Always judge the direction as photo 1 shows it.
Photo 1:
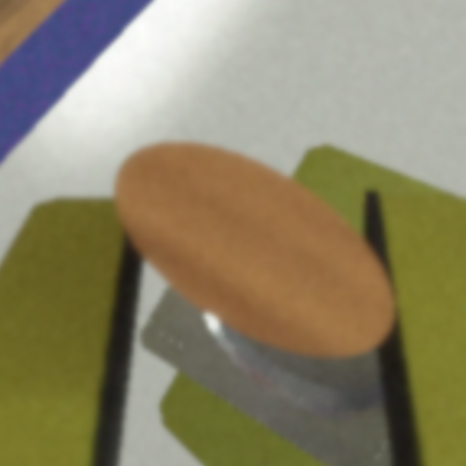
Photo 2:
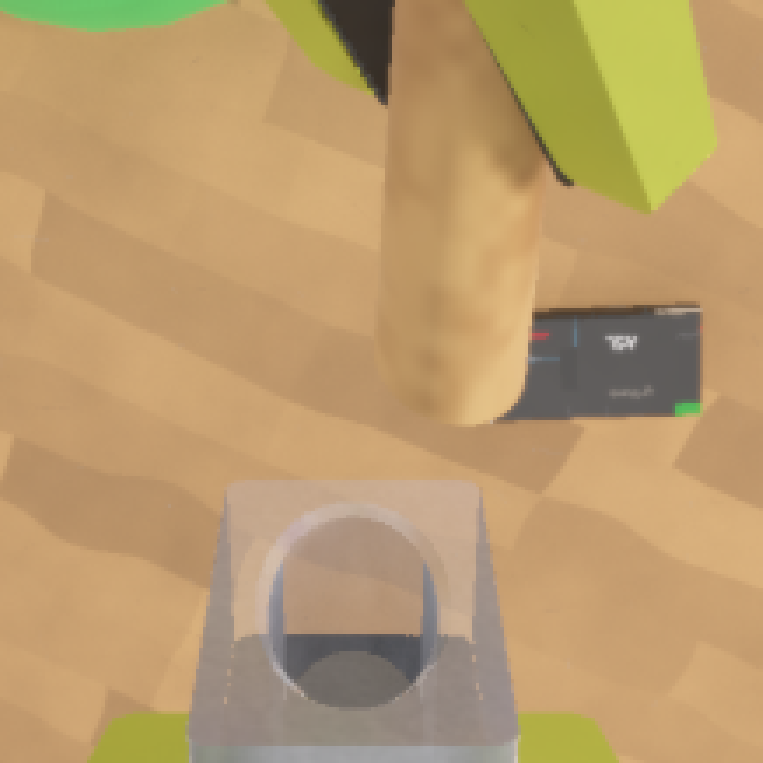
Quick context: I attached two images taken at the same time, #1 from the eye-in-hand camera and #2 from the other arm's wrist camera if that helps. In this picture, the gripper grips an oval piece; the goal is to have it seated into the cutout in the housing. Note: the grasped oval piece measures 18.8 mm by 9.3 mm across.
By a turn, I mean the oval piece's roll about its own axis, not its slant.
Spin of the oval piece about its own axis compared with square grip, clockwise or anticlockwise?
Clockwise
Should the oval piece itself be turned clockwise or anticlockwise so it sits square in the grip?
Anticlockwise
